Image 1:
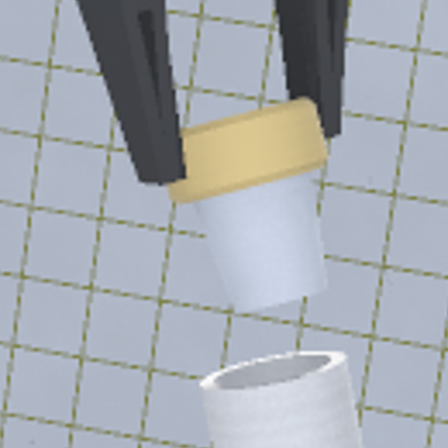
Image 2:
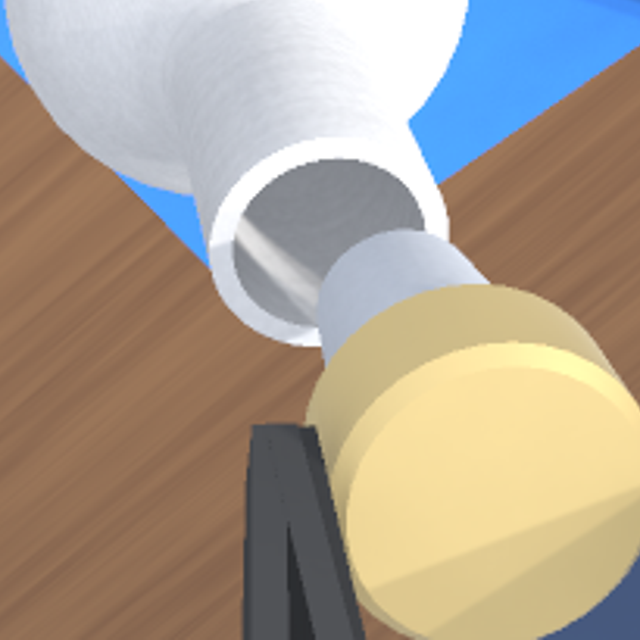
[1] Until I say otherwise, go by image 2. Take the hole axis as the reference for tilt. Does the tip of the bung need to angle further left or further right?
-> Further right

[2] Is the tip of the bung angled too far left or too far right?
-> Too far left

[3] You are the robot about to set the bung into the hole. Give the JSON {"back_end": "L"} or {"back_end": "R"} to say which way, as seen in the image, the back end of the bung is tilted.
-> {"back_end": "R"}

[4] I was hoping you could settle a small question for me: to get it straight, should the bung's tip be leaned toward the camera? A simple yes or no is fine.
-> Yes

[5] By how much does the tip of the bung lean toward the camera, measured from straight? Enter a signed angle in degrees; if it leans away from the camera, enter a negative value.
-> -6°

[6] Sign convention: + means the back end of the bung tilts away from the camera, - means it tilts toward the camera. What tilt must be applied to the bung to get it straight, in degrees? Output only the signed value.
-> +6

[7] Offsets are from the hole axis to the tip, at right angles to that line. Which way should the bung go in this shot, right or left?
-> It should go left.

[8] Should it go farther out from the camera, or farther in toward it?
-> Farther in toward the camera, 1.2 mm.
